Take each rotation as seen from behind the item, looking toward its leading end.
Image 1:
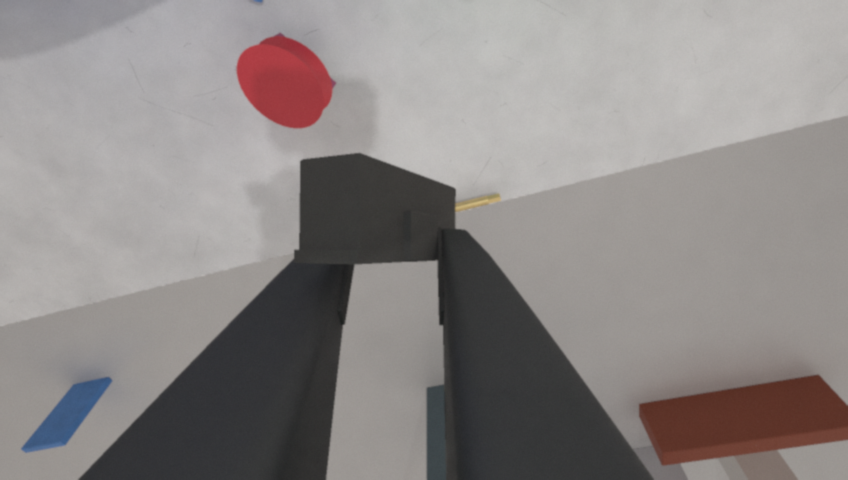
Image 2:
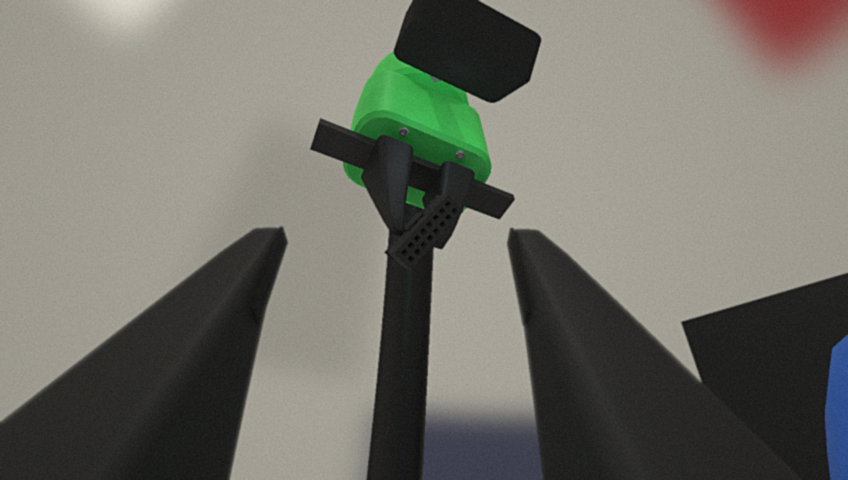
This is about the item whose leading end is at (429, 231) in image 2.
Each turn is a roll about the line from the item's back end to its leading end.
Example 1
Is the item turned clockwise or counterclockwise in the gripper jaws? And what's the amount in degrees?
26° counterclockwise
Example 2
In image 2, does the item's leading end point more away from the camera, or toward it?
toward
